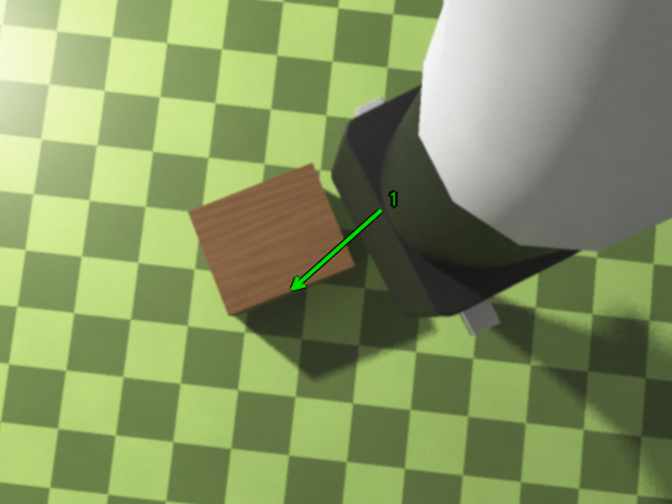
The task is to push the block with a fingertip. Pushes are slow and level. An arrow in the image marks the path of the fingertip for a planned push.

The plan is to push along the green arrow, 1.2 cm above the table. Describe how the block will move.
It slides, and turns clockwise by about 30° (seen from above).
